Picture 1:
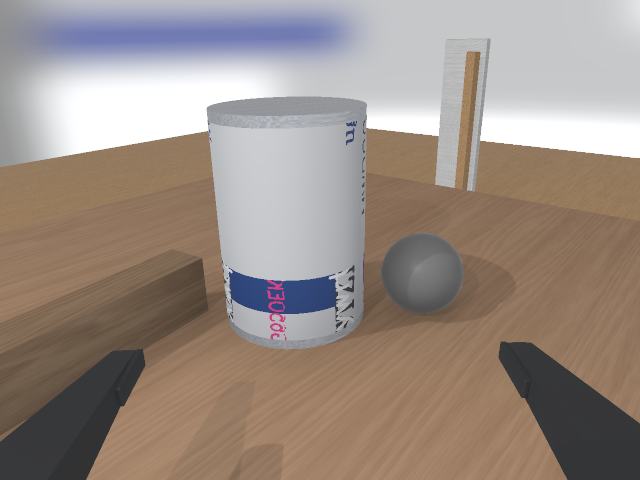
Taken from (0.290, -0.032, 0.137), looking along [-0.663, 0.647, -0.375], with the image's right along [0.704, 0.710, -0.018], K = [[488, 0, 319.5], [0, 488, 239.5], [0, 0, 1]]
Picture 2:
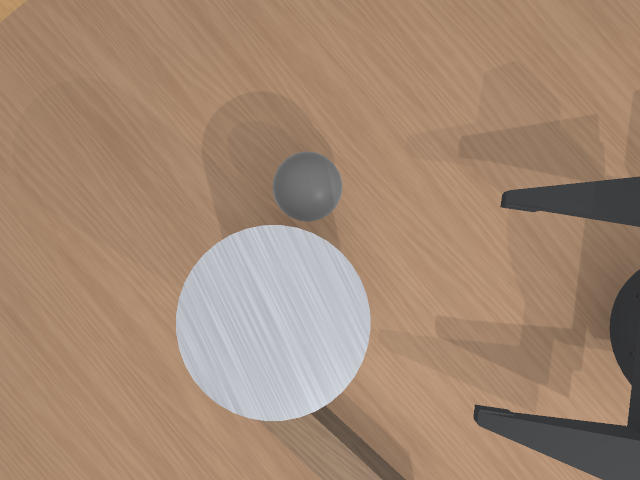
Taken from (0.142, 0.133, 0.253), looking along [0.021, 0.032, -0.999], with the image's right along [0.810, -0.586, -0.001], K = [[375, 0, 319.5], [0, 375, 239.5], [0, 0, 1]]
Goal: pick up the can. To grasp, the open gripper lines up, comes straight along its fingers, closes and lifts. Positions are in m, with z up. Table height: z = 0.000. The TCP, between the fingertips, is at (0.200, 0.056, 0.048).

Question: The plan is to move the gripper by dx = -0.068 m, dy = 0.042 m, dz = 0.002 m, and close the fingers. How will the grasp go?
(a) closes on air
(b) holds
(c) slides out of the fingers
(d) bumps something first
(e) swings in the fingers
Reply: c
